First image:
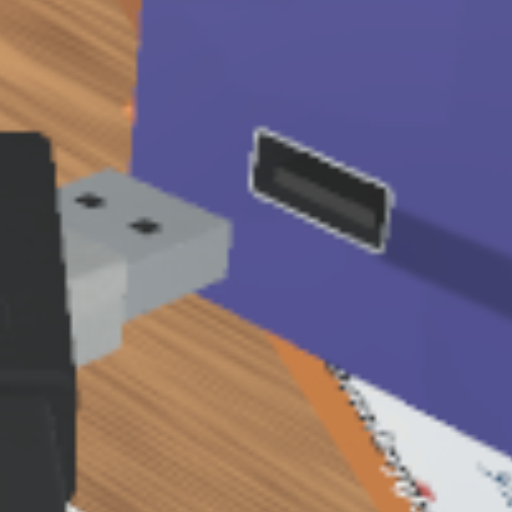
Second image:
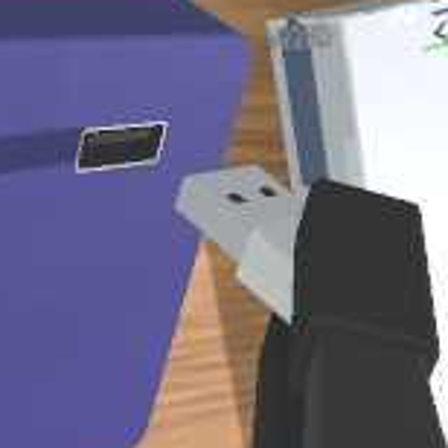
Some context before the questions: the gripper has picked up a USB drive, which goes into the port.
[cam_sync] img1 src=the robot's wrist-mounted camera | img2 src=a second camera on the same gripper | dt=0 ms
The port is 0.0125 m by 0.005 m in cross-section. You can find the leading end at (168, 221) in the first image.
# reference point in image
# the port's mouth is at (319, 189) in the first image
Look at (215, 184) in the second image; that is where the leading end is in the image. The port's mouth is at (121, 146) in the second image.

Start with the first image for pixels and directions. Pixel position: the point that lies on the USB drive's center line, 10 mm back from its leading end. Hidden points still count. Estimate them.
(73, 260)

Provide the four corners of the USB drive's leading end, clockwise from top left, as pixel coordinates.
(110, 165), (234, 221), (227, 278), (105, 221)

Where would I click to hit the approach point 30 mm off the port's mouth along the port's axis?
(33, 330)

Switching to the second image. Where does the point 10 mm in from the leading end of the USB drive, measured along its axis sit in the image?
(270, 231)

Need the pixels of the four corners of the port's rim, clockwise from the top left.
(84, 132), (165, 123), (156, 159), (76, 170)

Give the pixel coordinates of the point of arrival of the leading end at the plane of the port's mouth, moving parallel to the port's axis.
(152, 138)

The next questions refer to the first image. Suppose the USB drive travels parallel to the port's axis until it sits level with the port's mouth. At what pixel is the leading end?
(269, 173)

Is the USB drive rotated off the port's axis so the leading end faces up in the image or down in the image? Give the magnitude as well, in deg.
2° down

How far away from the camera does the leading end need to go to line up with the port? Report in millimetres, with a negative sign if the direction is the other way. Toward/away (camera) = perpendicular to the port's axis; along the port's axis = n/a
-3.9

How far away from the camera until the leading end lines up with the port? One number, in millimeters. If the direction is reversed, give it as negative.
-3.9

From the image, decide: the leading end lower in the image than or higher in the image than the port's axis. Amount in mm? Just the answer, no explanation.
2.7 mm higher

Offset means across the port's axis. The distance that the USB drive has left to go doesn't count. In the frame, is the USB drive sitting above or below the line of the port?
Above

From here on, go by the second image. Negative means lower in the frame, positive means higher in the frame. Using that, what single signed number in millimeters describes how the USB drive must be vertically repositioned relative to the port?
-3.0 mm

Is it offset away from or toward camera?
Away

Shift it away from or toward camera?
Toward
